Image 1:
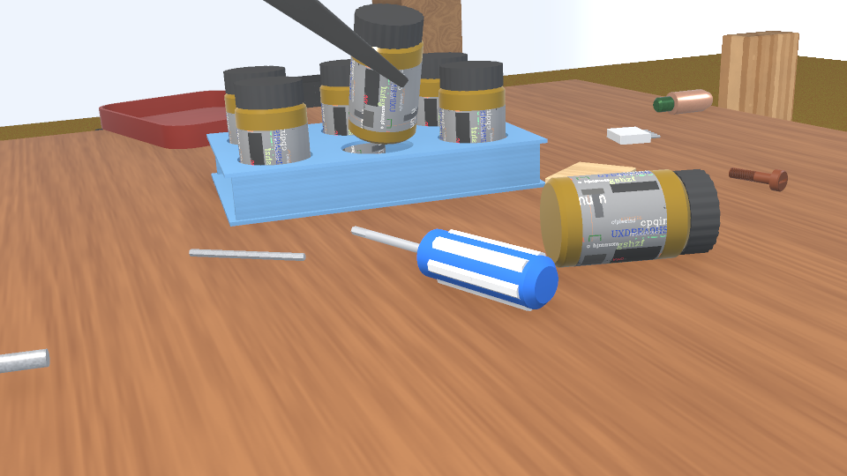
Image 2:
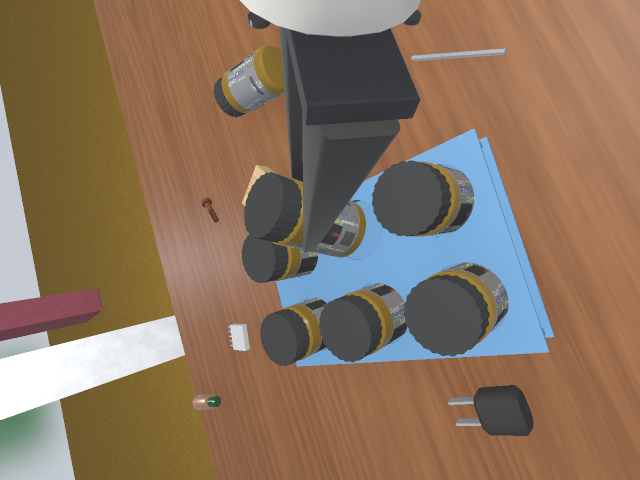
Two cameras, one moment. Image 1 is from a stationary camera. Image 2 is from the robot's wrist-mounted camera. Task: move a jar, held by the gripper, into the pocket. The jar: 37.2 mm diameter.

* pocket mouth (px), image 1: (377, 146)
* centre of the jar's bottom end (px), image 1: (381, 130)
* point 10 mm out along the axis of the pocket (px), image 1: (376, 128)
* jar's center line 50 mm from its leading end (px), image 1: (387, 42)
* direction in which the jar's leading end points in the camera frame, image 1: [-0.08, 0.85, 0.53]
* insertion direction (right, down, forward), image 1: [0.04, 0.95, 0.31]
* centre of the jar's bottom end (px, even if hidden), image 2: (345, 229)
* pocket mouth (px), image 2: (356, 230)
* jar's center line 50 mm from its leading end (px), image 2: (285, 211)
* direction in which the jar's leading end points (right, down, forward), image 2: [0.71, 0.17, 0.68]
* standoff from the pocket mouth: 8 mm
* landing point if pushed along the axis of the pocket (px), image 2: (352, 229)
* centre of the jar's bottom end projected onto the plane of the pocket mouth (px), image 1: (382, 146)
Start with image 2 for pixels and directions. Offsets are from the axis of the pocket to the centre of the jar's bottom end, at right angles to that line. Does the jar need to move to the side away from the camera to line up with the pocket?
No
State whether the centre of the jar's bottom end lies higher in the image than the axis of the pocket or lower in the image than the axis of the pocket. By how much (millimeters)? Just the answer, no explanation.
higher, 1 mm
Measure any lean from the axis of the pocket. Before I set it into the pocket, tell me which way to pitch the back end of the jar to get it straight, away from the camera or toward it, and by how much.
Toward the camera by 6°
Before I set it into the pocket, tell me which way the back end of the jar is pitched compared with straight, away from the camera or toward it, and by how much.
Away from the camera by 6°
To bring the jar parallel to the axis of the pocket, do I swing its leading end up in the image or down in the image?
up
